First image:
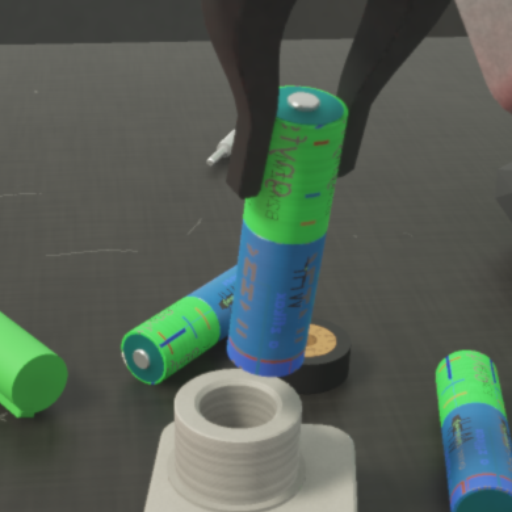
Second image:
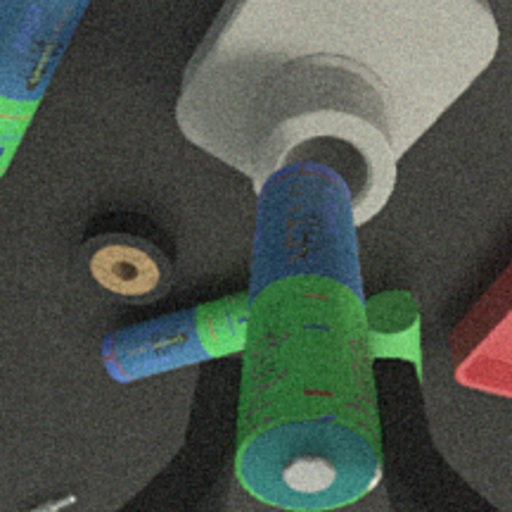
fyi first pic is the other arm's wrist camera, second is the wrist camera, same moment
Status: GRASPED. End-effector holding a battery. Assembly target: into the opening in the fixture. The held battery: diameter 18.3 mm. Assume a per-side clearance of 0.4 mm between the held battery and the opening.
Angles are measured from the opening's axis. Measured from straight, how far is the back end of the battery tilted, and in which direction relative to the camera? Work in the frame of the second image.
9.1°, toward the camera
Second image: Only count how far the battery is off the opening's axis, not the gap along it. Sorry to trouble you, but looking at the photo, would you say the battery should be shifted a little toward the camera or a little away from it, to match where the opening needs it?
away
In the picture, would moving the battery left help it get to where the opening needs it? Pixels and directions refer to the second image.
No
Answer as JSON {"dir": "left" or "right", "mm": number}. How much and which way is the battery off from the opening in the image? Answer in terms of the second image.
{"dir": "left", "mm": 4}
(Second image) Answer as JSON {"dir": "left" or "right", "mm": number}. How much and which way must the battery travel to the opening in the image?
{"dir": "right", "mm": 4}
